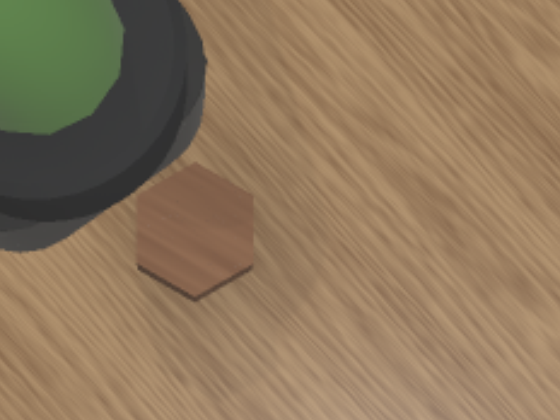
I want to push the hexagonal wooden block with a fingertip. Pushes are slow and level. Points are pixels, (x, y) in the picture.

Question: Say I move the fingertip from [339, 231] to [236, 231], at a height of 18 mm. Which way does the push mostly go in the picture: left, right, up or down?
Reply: left

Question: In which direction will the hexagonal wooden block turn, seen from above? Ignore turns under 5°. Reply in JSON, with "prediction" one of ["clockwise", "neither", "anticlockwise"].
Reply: {"prediction": "neither"}
